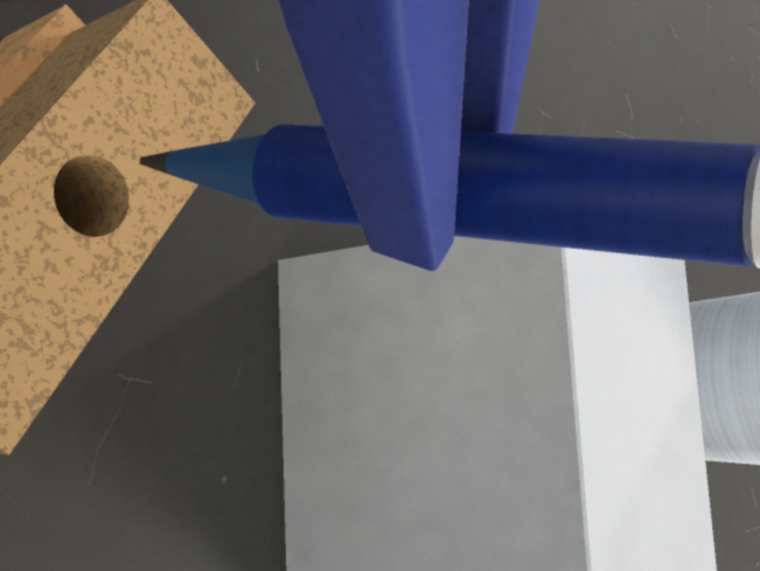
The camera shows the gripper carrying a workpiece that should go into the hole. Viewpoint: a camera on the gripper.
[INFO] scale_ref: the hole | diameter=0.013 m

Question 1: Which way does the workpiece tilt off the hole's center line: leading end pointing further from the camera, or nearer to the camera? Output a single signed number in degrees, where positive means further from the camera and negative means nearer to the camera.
-5
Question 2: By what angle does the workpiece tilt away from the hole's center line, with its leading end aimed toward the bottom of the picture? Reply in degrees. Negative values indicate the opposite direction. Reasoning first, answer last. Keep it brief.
Leading end at (142, 160)
50 mm back along its center line: (446, 183)
If it were straight, that would be at (404, 79)
The difference has a component of 113.3 px toward the bottom of the picture
At about 8.8 px/mm, that's 113.3 / 8.8 = 12.9 mm
Its tail end leans asin(12.9 / 50) = 15° that way, so its leading end points toward the top of the picture
So: -15
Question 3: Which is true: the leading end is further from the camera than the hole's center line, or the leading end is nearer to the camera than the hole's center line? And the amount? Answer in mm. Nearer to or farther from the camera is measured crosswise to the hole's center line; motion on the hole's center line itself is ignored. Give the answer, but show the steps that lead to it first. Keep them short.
Leading end at (142, 160), hole at (92, 195)
Gap along the axis ≈ 16.6 mm
Pushed straight in, it lands at (80, 180)
Its miss has a component of 6.7 px nearer to the camera
Scale that way ≈ 5.73 px/mm
Offset = 6.7 / 5.73 = 1.2 mm
So: nearer, 1.2 mm
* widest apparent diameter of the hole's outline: 84 px
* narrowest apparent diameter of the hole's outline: 73 px
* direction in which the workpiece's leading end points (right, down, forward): [-0.86, -0.07, 0.50]
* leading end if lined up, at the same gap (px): (155, 177)
